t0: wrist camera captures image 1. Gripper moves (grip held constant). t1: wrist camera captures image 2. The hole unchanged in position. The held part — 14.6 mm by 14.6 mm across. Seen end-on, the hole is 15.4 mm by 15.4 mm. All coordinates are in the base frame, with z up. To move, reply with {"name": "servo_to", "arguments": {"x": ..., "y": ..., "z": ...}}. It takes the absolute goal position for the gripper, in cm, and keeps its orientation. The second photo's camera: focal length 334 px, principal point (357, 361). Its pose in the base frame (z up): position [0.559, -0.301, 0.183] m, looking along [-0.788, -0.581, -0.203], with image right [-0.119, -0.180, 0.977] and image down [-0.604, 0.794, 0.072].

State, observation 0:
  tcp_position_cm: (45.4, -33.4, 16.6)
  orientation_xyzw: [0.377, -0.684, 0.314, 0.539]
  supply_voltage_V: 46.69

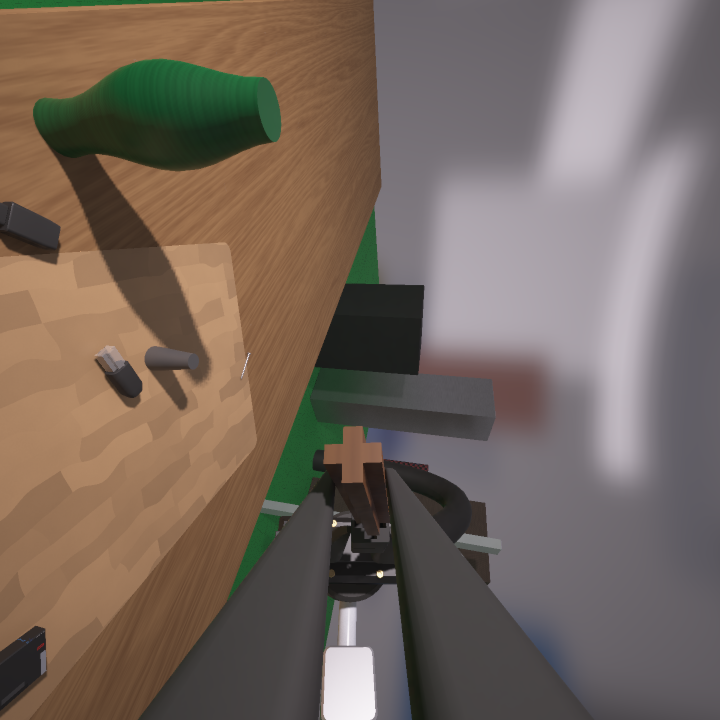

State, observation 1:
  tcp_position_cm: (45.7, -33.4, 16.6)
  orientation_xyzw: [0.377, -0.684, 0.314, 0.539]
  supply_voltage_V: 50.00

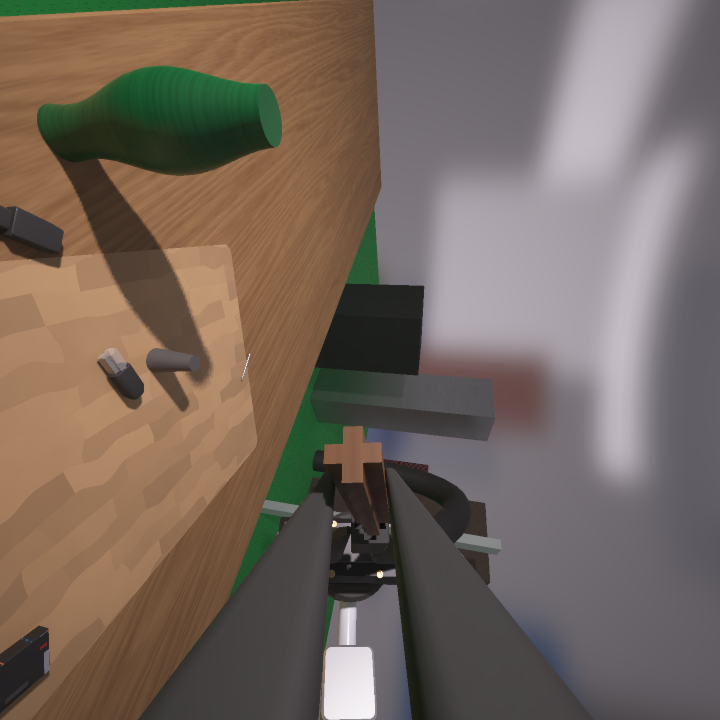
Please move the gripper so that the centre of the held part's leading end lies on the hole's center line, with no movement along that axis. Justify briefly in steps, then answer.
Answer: Now at (45.7, -33.4, 16.6)
Move by (0.0, -0.1, -0.1)
x: 45.7 + 0.0 = 45.7
y: -33.4 - 0.1 = -33.5
z: 16.6 - 0.1 = 16.5
So: {"name": "servo_to", "arguments": {"x": 45.7, "y": -33.5, "z": 16.5}}
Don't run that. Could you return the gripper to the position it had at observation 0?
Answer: {"name": "servo_to", "arguments": {"x": 45.4, "y": -33.4, "z": 16.6}}
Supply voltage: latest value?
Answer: 50.00 V
